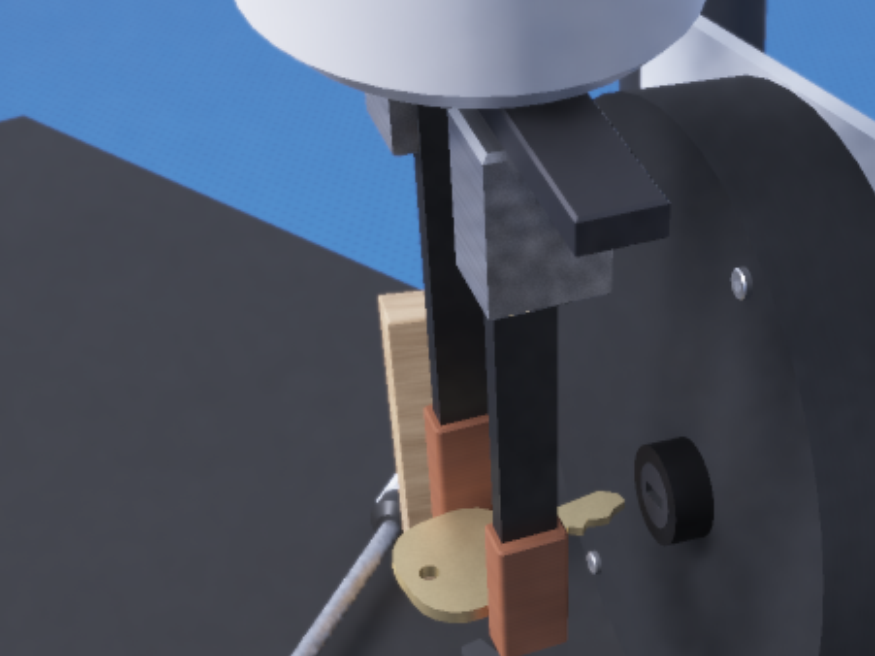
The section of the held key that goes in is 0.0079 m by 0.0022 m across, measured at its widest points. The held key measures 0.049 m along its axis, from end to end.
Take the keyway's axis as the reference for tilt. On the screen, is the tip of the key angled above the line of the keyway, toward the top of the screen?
Yes
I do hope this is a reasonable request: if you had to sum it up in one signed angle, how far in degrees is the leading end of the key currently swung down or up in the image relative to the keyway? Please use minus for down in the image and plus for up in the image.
+8.4°
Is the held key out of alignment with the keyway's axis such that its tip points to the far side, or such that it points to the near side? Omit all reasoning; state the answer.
Far side
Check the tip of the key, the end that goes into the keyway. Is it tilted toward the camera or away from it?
Away from it
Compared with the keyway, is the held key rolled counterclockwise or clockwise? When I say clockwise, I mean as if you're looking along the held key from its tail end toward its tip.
Clockwise
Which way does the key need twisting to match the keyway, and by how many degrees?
Counterclockwise, 12.9°
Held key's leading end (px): (621, 501)
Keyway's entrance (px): (654, 495)
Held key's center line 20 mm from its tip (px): (536, 535)
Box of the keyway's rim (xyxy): [646, 480, 662, 511]
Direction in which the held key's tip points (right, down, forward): [0.83, -0.37, 0.42]
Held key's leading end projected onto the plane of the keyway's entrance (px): (653, 493)
